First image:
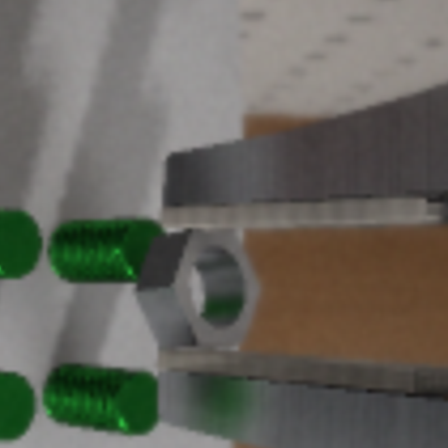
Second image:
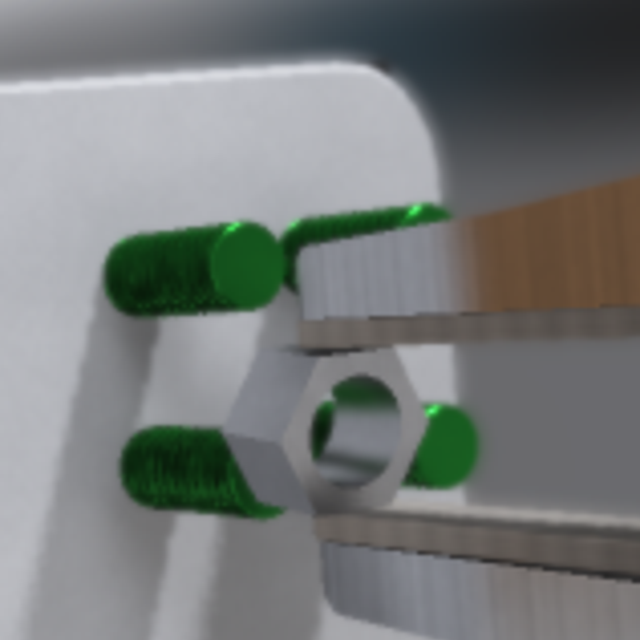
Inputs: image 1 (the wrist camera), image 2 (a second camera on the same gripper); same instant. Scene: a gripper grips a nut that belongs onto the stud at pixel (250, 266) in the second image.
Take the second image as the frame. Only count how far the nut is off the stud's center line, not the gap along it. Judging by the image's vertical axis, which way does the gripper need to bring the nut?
Up
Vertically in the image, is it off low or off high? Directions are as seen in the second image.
Low
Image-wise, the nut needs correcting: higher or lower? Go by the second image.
Higher
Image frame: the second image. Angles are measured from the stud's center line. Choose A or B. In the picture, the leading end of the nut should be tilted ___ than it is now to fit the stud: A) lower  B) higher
A
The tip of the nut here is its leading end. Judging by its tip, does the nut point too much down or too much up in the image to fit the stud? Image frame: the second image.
up
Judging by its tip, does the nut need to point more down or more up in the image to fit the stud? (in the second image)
down
